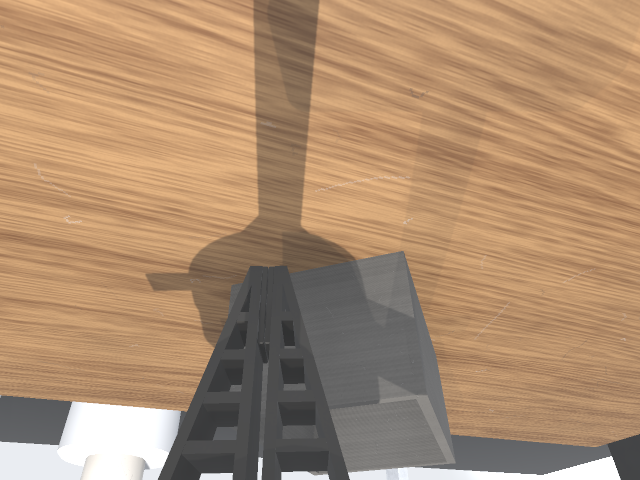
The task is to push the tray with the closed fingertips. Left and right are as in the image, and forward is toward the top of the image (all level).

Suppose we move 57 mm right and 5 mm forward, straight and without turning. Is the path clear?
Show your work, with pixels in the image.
Path of the gripper's tip: (270, 278) to (459, 266)
Height above the table: 32 mm to 32 mm
Nothing is in the way.
Answer: Yes.

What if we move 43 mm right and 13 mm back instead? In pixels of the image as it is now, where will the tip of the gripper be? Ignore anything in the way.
(402, 297)

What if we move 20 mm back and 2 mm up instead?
(275, 315)

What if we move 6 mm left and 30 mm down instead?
(257, 205)

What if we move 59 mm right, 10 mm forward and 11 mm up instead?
(476, 289)
